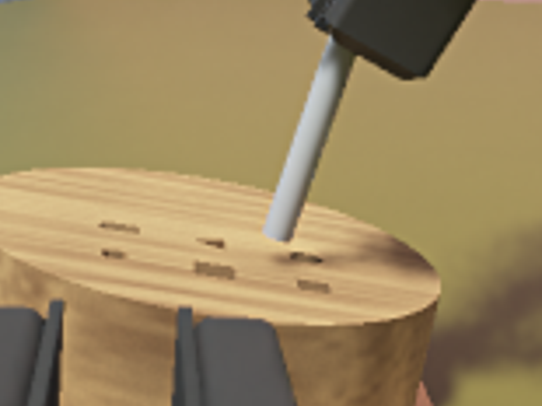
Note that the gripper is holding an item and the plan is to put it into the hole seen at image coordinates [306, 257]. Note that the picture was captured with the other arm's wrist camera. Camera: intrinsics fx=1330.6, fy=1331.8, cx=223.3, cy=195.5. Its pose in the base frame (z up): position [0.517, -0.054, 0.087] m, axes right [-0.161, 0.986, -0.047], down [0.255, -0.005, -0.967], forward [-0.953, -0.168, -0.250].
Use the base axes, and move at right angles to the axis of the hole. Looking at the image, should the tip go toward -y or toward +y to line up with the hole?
+y
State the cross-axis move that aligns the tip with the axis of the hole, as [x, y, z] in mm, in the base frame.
[-6.4, 4.5, -1.3]
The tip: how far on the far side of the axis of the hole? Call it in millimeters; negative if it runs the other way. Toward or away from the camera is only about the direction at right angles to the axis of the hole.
-6.1
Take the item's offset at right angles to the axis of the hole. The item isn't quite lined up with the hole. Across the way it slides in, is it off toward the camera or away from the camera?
toward
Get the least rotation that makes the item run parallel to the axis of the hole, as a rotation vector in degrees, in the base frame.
[8, -3, 1]
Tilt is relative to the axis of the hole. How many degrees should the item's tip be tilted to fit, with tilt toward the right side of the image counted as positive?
8°
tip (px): (277, 235)
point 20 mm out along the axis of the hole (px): (330, 135)
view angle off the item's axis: 71°
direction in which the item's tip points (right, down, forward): [-0.30, 0.90, 0.31]
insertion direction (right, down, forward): [-0.17, 0.95, 0.24]
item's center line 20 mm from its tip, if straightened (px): (301, 108)
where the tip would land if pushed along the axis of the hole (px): (272, 262)
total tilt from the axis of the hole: 9°
